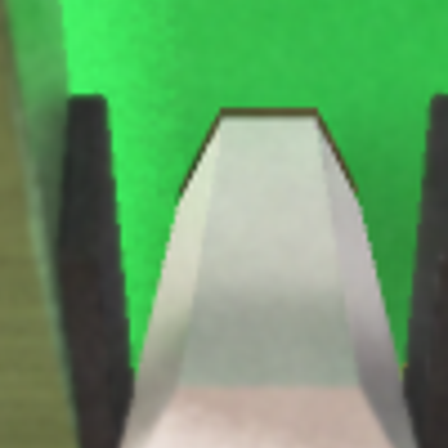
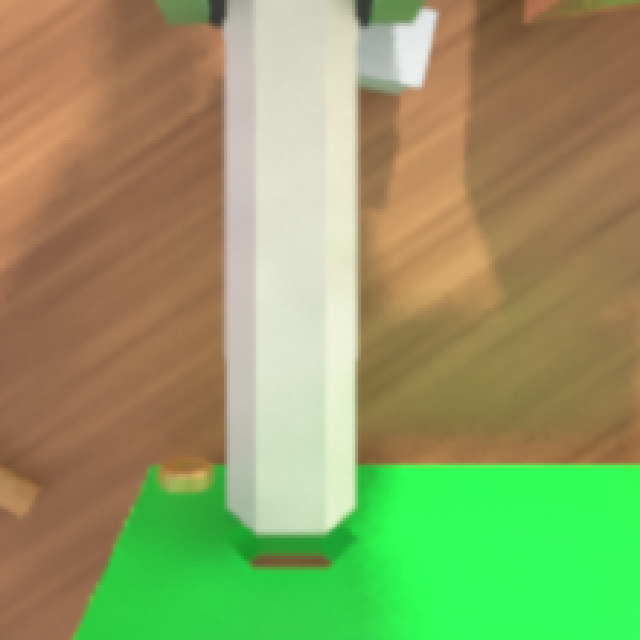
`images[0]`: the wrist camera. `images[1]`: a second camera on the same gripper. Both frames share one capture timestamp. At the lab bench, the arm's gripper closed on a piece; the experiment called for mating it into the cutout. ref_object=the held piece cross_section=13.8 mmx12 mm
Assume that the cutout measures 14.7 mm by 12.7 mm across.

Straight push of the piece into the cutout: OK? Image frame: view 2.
Yes. It's lined up and straight, so push it straight in.
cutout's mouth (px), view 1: (268, 197)
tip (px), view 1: (268, 206)
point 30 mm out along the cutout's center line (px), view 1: (268, 284)
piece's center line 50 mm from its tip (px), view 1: (268, 386)
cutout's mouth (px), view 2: (290, 538)
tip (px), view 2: (290, 506)
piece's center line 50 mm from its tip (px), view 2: (290, 38)
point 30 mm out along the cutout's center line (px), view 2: (290, 262)
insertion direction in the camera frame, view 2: [0.00, 1.00, 0.05]
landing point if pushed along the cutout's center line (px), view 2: (290, 538)
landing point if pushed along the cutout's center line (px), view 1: (268, 197)
